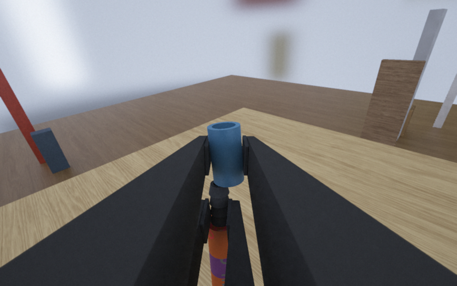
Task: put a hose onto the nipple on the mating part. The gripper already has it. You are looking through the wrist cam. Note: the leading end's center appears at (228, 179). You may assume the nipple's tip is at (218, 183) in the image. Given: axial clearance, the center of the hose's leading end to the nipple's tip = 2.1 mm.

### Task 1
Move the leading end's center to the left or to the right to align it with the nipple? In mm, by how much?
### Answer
Left, 6.1 mm
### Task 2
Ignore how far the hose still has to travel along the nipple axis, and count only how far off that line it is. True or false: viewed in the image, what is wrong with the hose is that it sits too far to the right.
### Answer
True
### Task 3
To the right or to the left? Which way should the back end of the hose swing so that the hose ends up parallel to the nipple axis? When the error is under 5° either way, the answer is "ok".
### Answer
ok
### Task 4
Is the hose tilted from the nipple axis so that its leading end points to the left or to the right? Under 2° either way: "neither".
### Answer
Right
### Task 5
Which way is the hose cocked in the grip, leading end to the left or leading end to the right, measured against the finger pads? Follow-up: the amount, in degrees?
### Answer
Right, 6°
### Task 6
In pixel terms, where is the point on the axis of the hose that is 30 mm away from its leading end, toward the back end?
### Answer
(224, 129)
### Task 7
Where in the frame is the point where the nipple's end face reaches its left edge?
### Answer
(210, 183)
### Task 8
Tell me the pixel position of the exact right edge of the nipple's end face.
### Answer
(226, 182)
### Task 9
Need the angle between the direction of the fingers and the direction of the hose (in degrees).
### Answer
90°
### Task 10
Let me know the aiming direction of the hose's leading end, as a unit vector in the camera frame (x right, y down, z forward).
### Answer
[0.09, 0.94, 0.32]
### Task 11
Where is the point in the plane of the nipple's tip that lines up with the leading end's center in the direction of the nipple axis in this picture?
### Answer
(229, 182)
